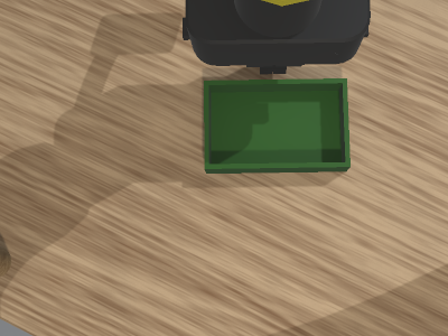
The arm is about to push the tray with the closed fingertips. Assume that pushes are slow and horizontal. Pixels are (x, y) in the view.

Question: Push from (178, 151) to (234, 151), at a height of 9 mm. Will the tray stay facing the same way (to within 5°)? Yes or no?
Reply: No
